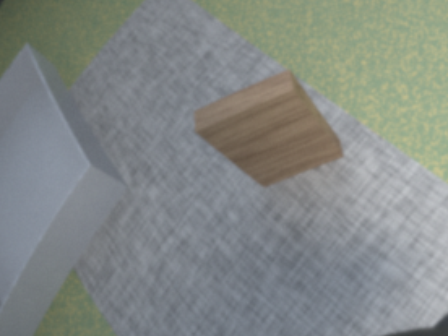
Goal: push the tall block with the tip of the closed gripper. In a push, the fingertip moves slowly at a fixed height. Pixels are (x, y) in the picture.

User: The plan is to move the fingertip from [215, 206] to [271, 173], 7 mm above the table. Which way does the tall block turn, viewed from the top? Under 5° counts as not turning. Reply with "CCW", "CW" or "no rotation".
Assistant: no rotation
